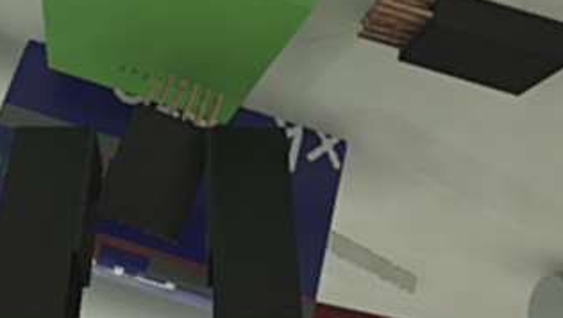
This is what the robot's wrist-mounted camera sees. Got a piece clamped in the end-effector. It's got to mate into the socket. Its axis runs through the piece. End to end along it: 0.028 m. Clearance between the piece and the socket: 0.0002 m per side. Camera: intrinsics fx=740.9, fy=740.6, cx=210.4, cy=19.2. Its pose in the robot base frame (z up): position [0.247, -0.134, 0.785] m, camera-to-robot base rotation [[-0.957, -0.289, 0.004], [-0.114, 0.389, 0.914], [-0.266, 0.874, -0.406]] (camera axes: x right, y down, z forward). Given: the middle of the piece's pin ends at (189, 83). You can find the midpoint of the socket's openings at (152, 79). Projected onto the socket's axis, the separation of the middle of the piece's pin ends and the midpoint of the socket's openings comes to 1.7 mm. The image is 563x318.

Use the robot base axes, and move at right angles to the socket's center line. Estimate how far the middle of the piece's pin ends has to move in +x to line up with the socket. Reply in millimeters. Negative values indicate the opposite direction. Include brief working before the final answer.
Move right ≈ -7.3 mm, along [-1.00, 0.03, 0.00]
Move away from the camera ≈ 9.1 mm, along [0.03, 1.00, 0.00]
x: -7.3 × -1.0 + 9.1 × 0.03 = 7.6 mm
Answer: +7.6
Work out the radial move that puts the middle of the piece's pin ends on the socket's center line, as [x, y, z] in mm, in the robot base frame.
[7.6, 8.9, 0.0]
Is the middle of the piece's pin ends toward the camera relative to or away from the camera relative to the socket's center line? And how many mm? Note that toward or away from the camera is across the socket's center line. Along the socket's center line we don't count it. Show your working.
Tip at (189, 83), socket at (152, 79)
Gap along the axis ≈ 1.7 mm
Pushed straight in, it lands at (192, 75)
Its miss has a component of 14.9 px toward the camera
Scale that way ≈ 1.63 px/mm
Offset = 14.9 / 1.63 = 9.1 mm
Answer: 9.1 mm toward
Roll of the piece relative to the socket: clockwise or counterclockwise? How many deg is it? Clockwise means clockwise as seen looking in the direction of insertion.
3 deg clockwise
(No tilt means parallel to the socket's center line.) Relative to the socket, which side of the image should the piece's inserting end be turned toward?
Left
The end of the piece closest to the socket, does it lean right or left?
It leans right.
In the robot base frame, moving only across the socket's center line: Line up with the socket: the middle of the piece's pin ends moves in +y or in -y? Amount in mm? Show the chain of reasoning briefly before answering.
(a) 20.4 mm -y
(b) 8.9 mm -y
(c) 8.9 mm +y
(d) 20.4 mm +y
Move right ≈ -7.3 mm, along [-1.00, 0.03, 0.00]
Move away from the camera ≈ 9.1 mm, along [0.03, 1.00, 0.00]
y: -7.3 × 0.03 + 9.1 × 1.0 = 8.9 mm
Answer: c
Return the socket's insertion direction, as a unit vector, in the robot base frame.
[0.00, 0.00, -1.00]
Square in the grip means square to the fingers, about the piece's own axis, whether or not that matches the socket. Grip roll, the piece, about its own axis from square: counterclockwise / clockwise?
clockwise
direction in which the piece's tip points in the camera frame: [0.34, -0.89, 0.31]
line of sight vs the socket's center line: 72 deg
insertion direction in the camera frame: [0.27, -0.87, 0.41]
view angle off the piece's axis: 77 deg
